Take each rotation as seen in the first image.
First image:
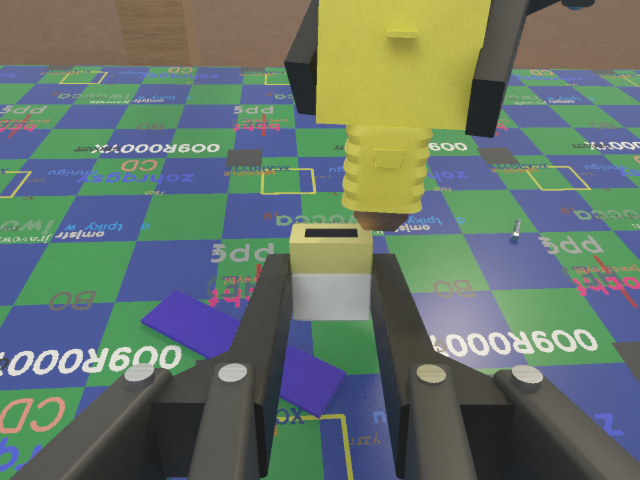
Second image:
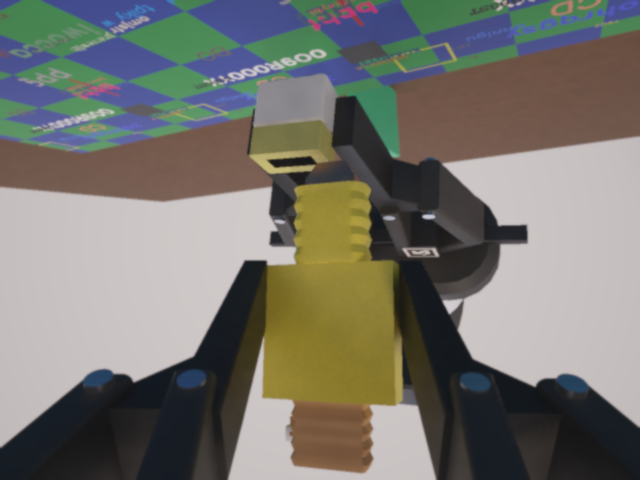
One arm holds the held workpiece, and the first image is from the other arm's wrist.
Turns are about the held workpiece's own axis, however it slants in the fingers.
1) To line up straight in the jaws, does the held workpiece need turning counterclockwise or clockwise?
clockwise
